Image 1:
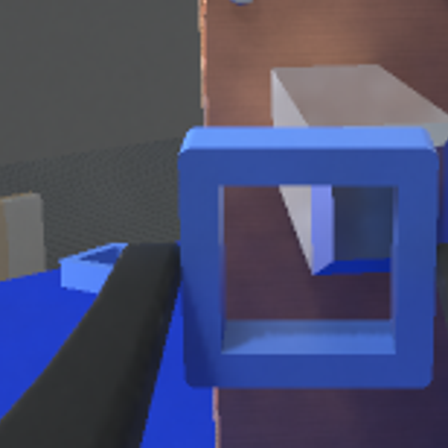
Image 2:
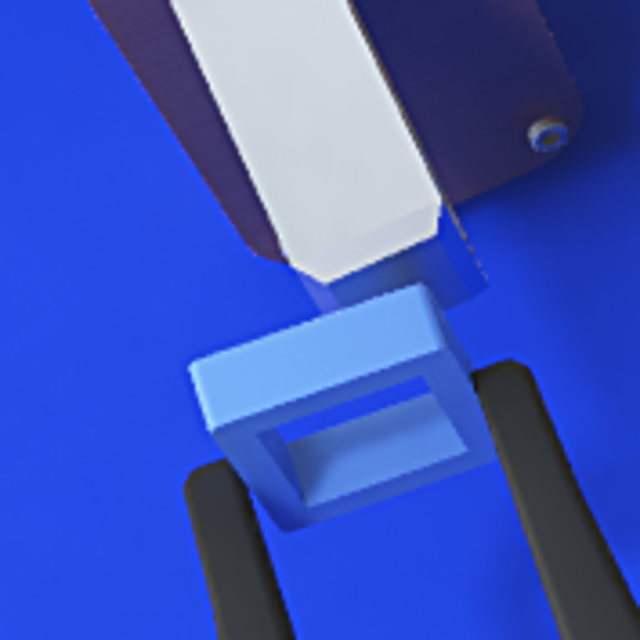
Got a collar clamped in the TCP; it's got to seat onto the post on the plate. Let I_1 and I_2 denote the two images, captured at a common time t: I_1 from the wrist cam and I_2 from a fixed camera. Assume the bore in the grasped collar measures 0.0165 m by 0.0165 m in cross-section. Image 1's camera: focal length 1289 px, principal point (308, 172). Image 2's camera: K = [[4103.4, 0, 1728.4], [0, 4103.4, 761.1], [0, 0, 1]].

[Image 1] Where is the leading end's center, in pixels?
(308, 243)

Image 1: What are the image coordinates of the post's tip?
(388, 203)

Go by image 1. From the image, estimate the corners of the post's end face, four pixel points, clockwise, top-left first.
(331, 149), (443, 145), (443, 255), (333, 260)

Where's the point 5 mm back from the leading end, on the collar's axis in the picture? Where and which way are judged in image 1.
(308, 260)

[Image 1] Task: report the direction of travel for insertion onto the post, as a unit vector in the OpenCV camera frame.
[-0.10, -0.19, 0.98]

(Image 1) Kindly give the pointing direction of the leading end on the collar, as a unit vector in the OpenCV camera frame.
[0.00, -0.29, 0.96]

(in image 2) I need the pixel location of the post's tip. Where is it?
(400, 291)

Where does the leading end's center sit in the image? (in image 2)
(342, 377)

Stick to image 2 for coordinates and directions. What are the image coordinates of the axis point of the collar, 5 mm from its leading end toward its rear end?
(355, 419)

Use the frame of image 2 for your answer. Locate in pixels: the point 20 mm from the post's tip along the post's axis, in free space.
(470, 441)

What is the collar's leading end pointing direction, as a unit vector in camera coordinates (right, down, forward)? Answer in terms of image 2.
[-0.39, -0.86, 0.34]

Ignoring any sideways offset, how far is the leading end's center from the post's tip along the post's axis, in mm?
5 mm

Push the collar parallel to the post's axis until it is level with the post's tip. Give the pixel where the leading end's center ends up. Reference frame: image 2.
(326, 342)

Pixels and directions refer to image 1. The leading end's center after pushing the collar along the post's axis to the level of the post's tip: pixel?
(303, 232)

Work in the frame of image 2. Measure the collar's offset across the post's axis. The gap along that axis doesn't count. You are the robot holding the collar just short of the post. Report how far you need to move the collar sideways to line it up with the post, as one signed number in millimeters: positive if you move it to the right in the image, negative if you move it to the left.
+9 mm

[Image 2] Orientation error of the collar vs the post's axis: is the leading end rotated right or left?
right

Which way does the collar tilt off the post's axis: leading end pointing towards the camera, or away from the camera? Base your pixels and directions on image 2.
towards

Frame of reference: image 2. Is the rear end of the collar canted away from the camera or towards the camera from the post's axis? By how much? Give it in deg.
away, 6°

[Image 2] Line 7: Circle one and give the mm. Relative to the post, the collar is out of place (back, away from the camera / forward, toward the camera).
Back, away from the camera, 3 mm

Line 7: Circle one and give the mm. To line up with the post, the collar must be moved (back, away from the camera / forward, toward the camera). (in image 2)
Forward, toward the camera, 3 mm

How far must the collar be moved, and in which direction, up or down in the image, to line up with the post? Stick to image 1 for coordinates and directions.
3 mm up

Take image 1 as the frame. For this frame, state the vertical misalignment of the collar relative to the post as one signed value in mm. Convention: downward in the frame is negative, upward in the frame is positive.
-3 mm

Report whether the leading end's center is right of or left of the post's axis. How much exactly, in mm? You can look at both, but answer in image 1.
left, 9 mm

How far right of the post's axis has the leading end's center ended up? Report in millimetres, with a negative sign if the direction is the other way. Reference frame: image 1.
-9
